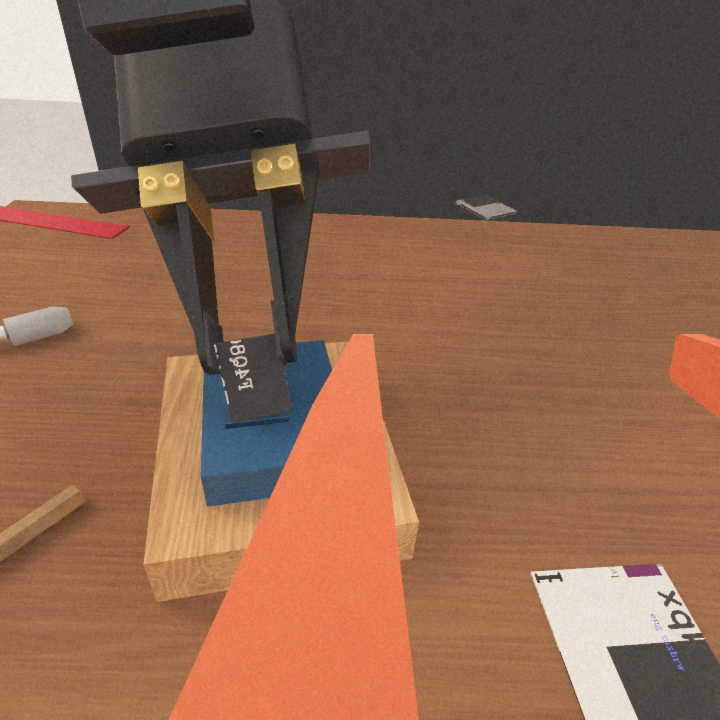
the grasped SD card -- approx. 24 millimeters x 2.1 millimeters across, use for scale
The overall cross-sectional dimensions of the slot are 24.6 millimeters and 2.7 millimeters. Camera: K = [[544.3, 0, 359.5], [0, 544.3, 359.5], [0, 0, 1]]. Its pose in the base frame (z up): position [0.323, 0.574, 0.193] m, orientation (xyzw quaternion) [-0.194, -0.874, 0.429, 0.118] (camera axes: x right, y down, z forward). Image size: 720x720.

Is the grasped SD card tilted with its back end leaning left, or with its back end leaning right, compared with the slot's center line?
left
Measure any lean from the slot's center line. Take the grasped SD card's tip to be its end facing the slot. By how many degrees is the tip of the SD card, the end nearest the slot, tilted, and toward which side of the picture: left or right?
6° to the right
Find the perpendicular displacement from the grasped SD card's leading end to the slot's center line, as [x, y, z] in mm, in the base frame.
[2.1, -0.1, 0.0]
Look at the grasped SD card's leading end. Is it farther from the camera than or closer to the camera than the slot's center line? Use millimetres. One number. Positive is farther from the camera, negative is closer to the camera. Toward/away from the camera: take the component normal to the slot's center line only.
0.4
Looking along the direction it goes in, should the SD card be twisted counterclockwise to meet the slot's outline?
Yes.
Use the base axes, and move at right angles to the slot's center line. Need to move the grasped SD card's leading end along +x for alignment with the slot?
yes
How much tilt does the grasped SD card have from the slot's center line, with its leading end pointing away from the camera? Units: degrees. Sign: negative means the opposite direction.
-23
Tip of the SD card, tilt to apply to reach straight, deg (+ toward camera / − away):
-23°
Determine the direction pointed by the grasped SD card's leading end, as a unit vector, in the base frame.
[-0.01, 0.40, -0.92]
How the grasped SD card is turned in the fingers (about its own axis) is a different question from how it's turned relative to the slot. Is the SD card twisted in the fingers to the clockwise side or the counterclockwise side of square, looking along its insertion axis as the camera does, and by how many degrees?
the counterclockwise side, 4 degrees
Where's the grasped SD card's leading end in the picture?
(262, 416)
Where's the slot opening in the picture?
(257, 422)
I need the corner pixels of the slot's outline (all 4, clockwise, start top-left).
(226, 423), (288, 416), (289, 421), (226, 428)
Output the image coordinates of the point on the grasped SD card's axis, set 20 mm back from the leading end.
(252, 368)
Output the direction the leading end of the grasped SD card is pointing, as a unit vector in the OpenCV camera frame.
[0.15, 0.95, 0.27]
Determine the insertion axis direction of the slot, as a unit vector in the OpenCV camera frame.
[-0.04, 0.80, 0.60]
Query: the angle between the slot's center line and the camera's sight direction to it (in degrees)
47
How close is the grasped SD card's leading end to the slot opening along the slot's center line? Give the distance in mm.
2.6 mm
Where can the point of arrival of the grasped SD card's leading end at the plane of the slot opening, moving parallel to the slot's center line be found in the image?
(262, 421)
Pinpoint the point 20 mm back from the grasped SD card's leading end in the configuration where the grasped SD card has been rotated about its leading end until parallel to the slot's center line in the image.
(258, 377)
